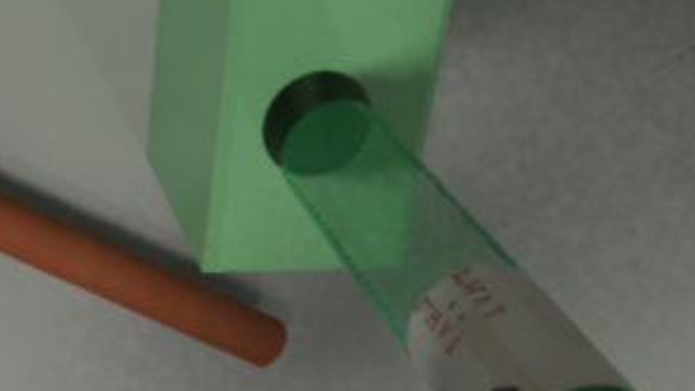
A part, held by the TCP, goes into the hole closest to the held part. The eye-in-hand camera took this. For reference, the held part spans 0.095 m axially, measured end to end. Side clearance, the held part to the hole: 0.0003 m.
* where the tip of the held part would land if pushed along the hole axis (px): (317, 130)
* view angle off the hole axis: 26°
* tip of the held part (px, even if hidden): (332, 150)
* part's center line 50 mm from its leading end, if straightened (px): (477, 334)

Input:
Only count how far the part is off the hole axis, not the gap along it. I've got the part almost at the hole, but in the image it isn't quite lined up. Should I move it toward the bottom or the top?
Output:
top

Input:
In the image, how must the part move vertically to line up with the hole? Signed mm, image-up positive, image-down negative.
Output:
+0.8 mm

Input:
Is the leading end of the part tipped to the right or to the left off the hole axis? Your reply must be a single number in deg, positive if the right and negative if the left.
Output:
-1
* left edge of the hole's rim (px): (262, 125)
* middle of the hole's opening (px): (317, 124)
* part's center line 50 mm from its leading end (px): (487, 341)
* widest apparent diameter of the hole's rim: 116 px
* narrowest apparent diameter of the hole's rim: 98 px
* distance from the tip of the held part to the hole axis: 0.8 mm
